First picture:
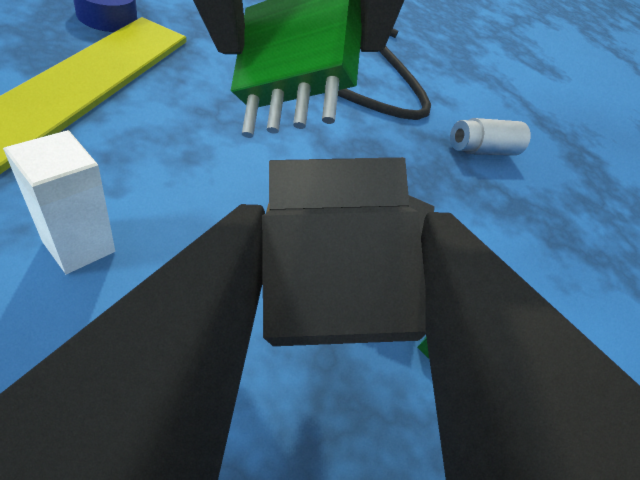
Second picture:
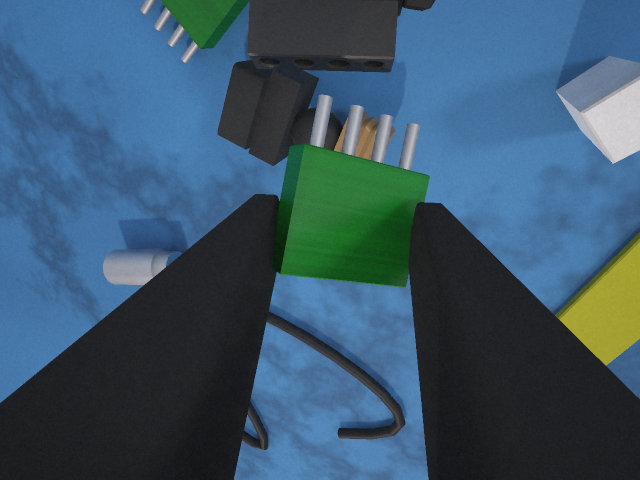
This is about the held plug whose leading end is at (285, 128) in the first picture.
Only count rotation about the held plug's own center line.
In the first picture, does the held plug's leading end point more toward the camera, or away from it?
toward

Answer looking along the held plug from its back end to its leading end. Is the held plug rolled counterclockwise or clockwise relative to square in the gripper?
clockwise
